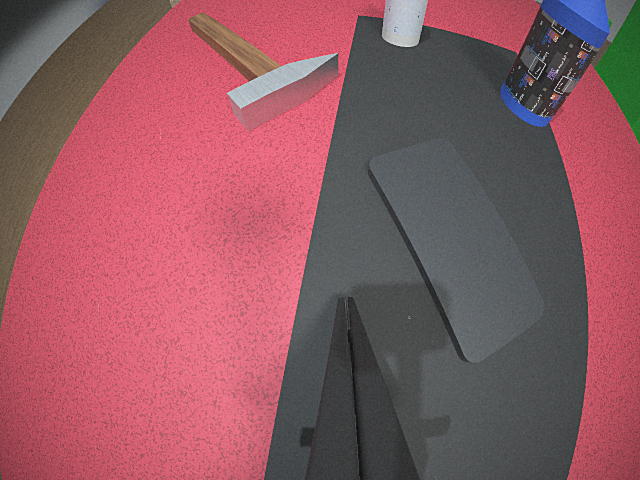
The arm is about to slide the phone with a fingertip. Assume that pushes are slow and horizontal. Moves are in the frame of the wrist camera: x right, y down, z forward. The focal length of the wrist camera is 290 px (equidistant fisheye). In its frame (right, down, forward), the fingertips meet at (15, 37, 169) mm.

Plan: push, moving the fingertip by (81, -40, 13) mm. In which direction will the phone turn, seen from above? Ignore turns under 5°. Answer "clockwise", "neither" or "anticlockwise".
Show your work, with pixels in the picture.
The push goes from (345, 302) to (461, 236).
In the picture, it goes mostly right.
The center of mass is at (460, 237).
The push's line passes through the center of mass.
Pushing right, through the center of mass, slides it with almost no turn.
Answer: neither
